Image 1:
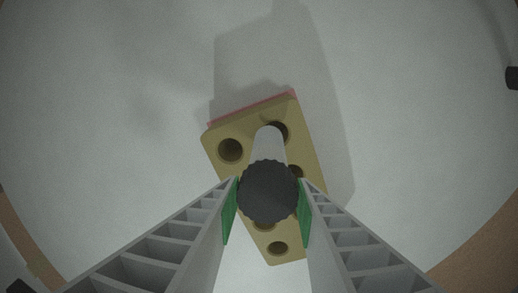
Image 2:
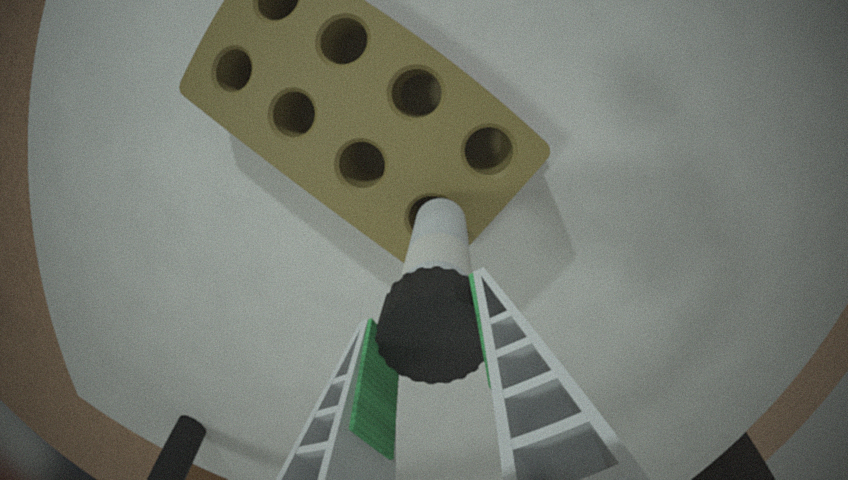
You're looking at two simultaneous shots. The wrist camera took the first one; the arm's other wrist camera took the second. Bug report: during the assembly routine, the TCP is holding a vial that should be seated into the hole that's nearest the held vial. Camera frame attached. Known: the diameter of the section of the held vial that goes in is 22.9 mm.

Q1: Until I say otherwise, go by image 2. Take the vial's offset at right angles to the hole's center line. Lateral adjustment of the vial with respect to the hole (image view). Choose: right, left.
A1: Left
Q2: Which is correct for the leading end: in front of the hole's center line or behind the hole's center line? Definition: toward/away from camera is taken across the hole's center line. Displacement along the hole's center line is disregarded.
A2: in front
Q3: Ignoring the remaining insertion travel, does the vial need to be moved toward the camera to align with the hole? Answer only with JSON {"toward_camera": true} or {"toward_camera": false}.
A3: {"toward_camera": false}
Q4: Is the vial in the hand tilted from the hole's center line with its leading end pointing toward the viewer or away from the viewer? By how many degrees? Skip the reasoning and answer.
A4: 0.0°
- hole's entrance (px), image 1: [275, 134]
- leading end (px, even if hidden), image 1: [268, 138]
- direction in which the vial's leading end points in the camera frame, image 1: [0.05, -0.34, 0.94]
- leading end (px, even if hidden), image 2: [440, 221]
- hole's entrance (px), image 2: [431, 219]
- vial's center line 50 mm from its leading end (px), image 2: [437, 271]
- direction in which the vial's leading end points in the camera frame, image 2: [0.06, -0.38, 0.92]
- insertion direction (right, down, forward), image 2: [0.06, -0.38, 0.92]
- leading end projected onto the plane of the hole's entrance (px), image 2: [441, 213]
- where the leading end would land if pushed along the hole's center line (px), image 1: [268, 134]
